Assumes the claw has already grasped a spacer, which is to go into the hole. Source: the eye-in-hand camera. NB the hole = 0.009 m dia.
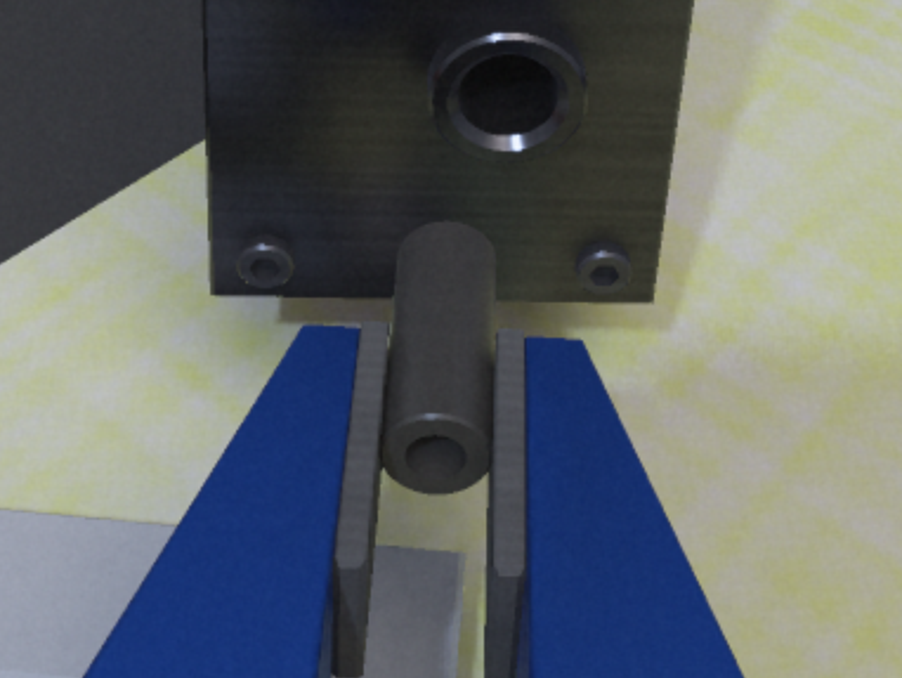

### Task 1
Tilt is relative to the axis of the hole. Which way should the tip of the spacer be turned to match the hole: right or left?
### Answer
Left

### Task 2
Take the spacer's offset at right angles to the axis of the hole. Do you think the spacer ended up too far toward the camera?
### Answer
No

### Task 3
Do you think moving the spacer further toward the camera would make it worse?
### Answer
No

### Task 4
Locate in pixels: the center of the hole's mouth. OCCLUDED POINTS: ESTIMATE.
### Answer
(508, 102)

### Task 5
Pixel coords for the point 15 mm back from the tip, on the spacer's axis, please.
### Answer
(438, 401)

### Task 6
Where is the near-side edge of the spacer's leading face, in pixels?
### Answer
(444, 221)

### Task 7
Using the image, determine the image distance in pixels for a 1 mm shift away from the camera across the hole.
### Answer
9.1

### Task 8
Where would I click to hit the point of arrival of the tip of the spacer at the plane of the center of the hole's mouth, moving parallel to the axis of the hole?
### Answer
(445, 168)

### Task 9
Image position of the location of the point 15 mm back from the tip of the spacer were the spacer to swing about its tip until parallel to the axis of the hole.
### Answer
(448, 401)
